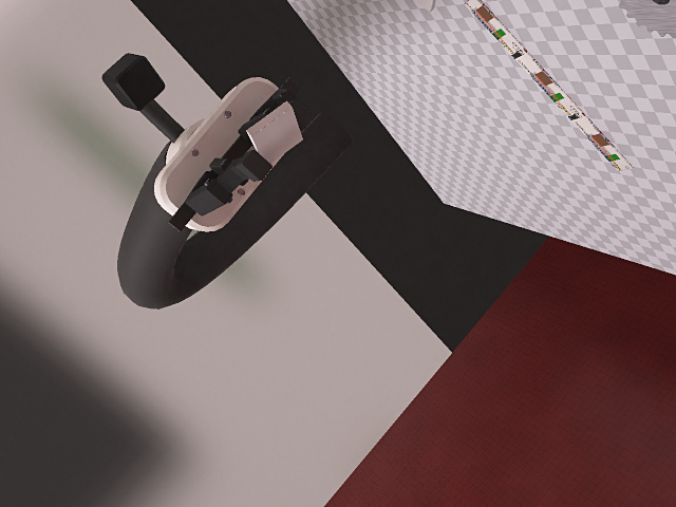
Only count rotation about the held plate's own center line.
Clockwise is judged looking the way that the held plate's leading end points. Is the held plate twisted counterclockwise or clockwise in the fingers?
counterclockwise

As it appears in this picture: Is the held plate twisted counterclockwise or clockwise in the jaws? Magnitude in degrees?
clockwise, 15 degrees

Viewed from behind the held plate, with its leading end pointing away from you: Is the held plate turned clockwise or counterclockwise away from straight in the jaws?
counterclockwise
